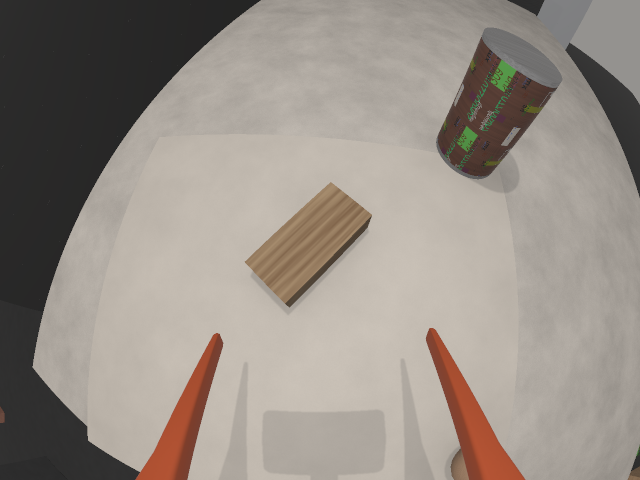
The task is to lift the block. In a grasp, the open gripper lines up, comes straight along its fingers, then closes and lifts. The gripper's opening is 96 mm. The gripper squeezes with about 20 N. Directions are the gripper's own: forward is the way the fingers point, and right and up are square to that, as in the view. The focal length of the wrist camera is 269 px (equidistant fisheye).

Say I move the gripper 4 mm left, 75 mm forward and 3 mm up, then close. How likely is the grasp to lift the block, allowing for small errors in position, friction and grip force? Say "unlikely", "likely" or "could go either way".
could go either way
